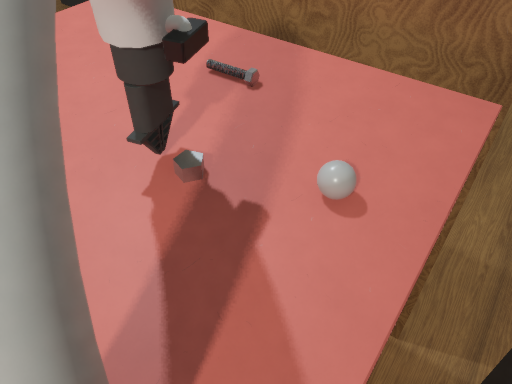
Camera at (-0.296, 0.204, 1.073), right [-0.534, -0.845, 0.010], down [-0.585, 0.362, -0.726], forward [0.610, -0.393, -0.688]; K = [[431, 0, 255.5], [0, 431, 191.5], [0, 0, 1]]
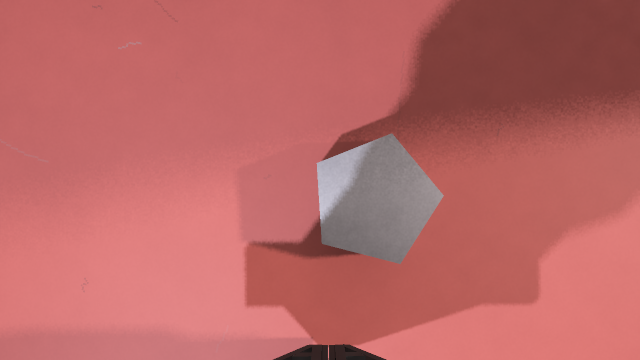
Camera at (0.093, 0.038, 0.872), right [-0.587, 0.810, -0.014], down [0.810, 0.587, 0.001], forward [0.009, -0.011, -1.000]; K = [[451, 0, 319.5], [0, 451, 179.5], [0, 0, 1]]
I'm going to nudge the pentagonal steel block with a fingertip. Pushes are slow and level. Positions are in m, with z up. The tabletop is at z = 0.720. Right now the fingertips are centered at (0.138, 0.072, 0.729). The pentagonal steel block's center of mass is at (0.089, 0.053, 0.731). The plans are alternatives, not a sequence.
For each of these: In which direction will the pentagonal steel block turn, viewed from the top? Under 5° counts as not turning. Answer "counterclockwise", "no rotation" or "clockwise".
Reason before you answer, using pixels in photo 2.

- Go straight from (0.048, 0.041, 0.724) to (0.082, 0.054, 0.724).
Center of mass: (371, 198)
Path: (412, 73) to (385, 179)
Looking along the push, its line passes 0.004 m left of the center of mass.
That leaves almost no lever to turn it.
Answer: no rotation

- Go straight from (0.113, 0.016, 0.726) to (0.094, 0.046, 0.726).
Center of mass: (371, 198)
Path: (233, 188) to (342, 196)
The line of the push goes through the center of mass.
That leaves almost no lever to turn it.
Answer: no rotation
